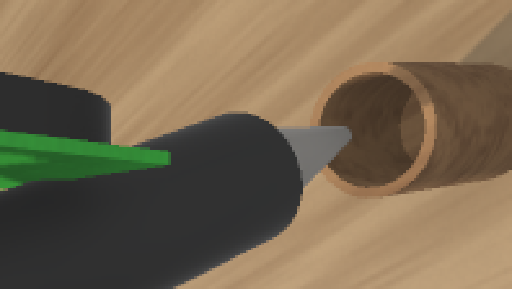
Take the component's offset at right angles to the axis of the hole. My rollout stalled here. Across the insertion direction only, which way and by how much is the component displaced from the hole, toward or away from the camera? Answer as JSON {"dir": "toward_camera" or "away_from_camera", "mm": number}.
{"dir": "away_from_camera", "mm": 3.0}
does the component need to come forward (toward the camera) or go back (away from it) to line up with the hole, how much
forward, 3.0 mm
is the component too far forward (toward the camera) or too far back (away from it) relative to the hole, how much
too far back, 3.0 mm
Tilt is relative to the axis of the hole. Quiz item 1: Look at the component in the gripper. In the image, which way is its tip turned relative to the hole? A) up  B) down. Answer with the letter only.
A
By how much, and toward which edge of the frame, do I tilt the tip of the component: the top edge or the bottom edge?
11° toward the bottom edge
